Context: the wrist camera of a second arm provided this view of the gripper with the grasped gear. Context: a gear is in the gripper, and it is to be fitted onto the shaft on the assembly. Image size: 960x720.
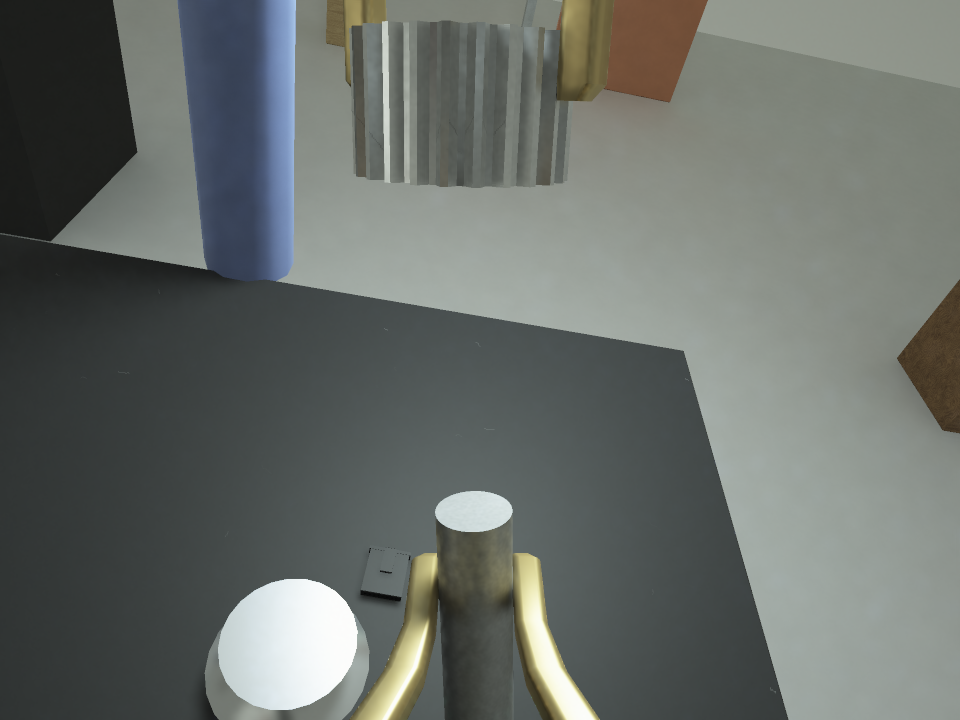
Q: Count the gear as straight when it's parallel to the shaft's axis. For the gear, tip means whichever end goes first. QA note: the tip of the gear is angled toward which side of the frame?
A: Left

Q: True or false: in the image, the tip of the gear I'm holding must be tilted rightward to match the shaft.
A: True

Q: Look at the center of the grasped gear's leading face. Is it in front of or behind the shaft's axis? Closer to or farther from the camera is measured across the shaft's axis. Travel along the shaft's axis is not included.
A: in front

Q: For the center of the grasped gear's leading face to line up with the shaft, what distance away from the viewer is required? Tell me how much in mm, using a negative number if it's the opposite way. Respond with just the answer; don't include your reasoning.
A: 2.8

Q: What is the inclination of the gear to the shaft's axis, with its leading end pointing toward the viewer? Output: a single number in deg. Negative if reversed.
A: -2.0

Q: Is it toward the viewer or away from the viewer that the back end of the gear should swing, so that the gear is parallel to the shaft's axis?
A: away
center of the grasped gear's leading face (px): [461, 175]
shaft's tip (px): [473, 510]
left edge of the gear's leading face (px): [366, 172]
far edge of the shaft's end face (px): [473, 491]
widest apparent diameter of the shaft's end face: 77 px
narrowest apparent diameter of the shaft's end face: 41 px
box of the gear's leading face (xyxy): [365, 167, 555, 186]
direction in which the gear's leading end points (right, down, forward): [-0.03, 0.94, 0.35]
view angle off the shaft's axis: 58.9 degrees
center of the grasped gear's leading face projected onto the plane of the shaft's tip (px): [470, 518]
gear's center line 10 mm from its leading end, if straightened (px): [459, 103]
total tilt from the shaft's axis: 3.5 degrees
